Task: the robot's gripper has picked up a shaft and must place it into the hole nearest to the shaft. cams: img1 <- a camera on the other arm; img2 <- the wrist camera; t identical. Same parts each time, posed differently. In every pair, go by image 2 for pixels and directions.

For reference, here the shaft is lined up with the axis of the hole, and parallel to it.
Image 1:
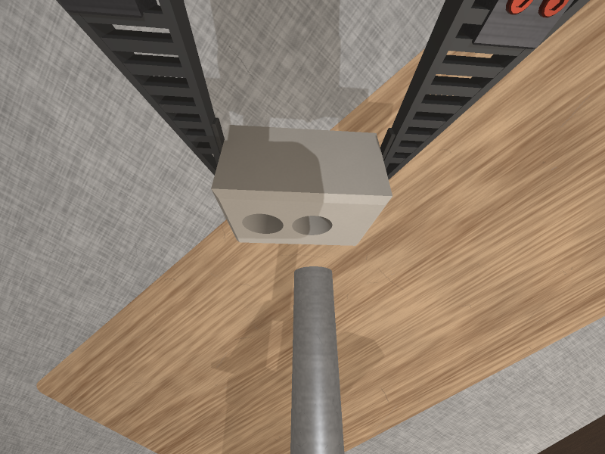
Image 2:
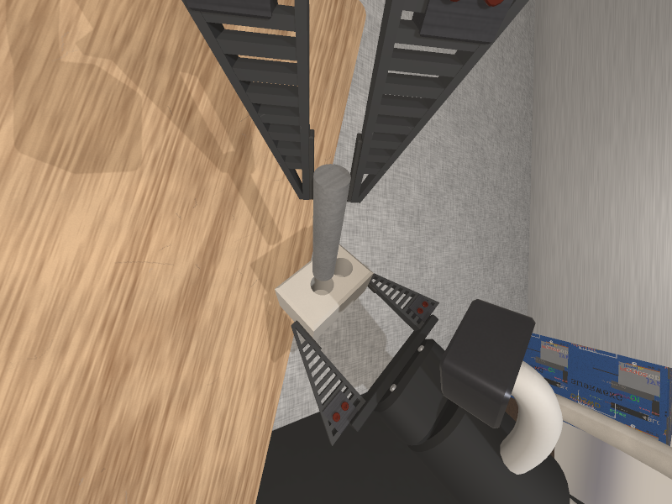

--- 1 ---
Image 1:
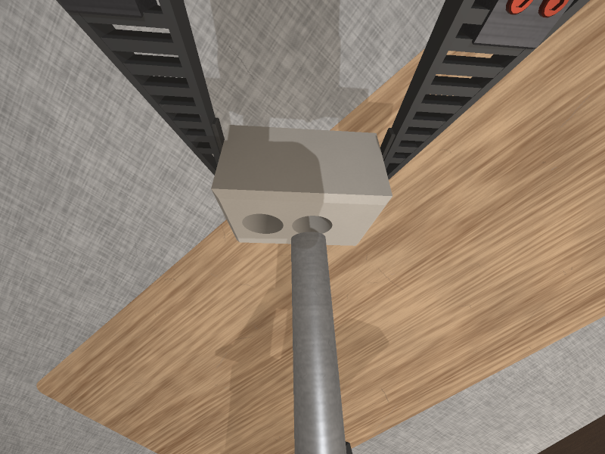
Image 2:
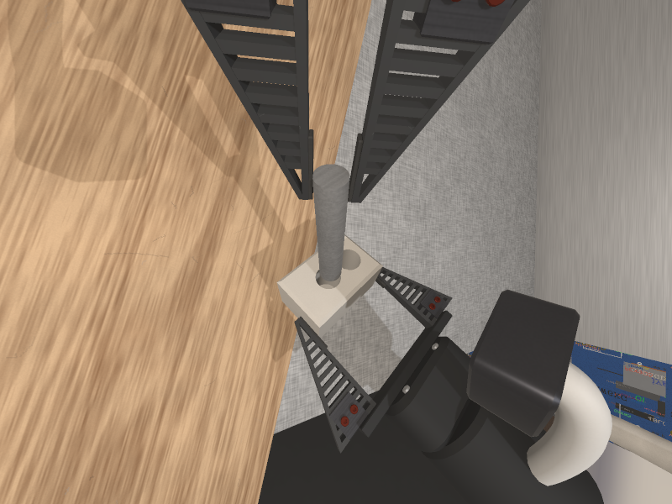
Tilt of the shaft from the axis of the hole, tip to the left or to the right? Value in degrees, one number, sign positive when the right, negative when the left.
+4

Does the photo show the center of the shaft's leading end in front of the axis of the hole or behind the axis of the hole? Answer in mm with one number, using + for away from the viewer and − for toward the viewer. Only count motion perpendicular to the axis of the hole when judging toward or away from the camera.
+1

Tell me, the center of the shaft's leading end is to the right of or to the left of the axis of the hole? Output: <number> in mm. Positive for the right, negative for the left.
+1
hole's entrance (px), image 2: (328, 277)
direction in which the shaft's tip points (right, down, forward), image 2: [-0.02, 0.55, 0.83]

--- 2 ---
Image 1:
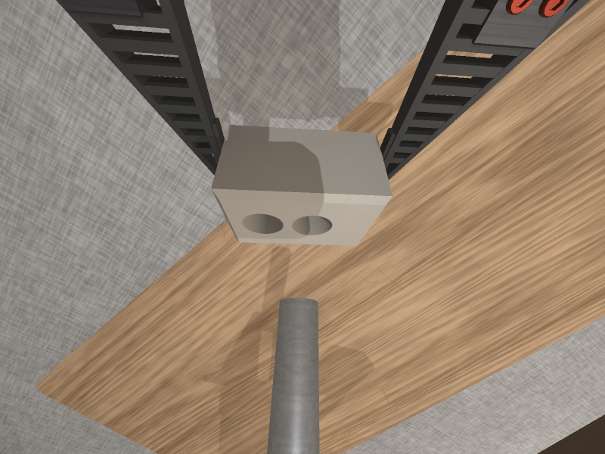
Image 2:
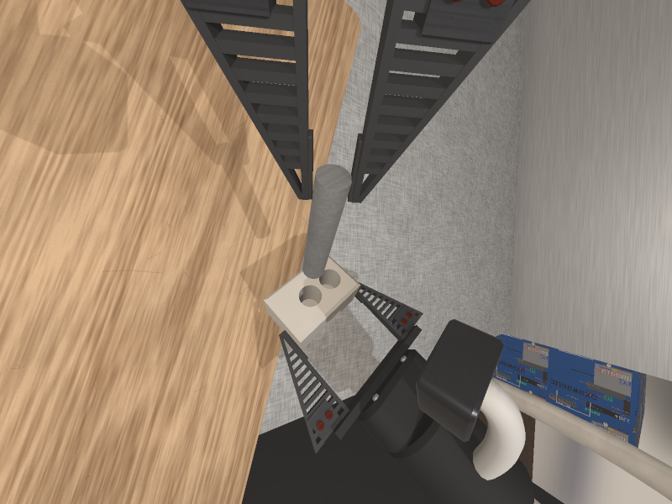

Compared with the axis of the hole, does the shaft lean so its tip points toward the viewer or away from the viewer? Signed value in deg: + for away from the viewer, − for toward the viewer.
+1

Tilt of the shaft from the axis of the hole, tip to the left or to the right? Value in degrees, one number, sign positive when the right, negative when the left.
-3

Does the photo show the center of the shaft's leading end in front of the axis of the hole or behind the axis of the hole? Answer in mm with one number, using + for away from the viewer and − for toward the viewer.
+7

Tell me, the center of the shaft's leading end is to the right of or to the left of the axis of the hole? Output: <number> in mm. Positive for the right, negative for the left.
0
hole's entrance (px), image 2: (310, 295)
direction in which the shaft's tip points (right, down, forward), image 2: [-0.18, 0.53, 0.83]

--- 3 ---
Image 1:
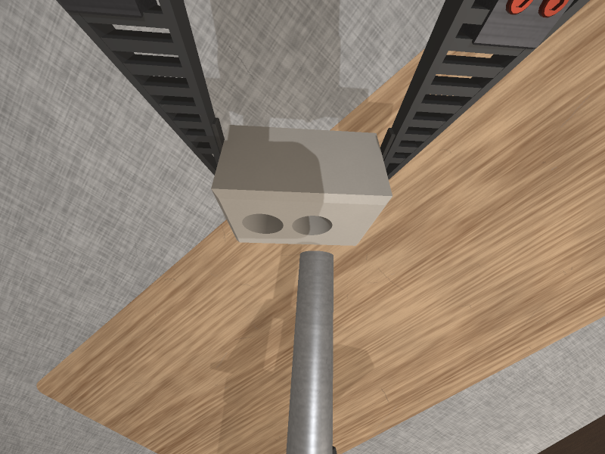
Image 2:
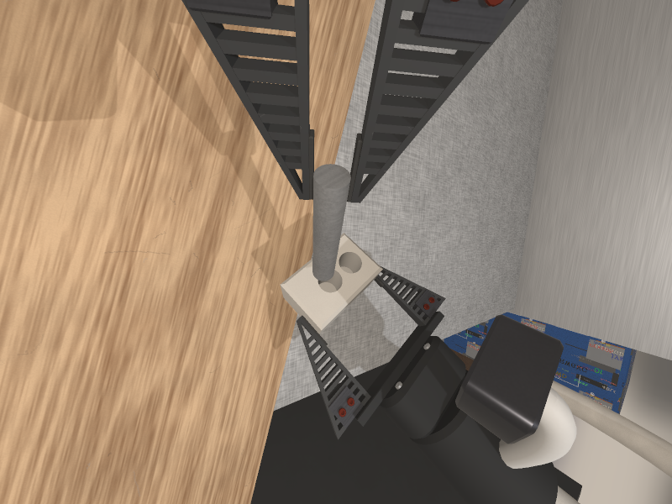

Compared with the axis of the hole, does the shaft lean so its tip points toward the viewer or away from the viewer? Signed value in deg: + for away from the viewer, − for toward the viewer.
-6

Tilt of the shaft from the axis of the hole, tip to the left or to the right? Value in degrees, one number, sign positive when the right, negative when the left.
+4

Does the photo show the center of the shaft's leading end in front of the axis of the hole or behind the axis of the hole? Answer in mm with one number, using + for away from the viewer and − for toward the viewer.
+1

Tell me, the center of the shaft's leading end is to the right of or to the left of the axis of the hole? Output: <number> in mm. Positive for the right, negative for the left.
-6
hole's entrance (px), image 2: (330, 280)
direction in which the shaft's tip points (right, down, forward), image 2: [-0.08, 0.55, 0.83]
